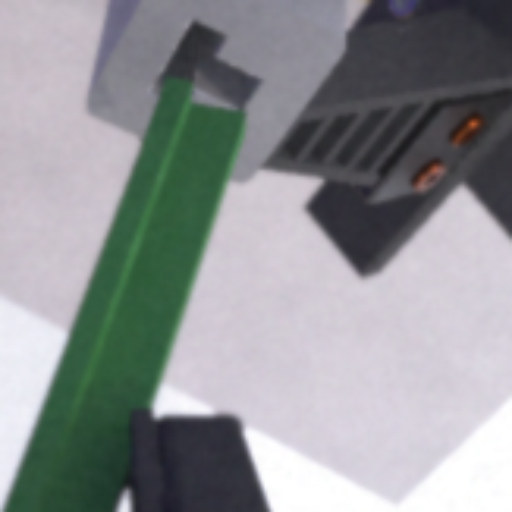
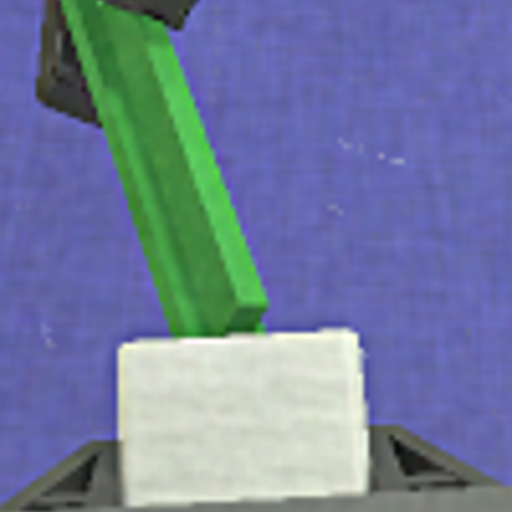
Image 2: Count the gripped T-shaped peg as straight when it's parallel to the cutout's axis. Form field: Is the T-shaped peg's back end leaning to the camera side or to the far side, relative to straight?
The back end leans 5° to the far side.
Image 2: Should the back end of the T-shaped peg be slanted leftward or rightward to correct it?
It should be slanted rightward.
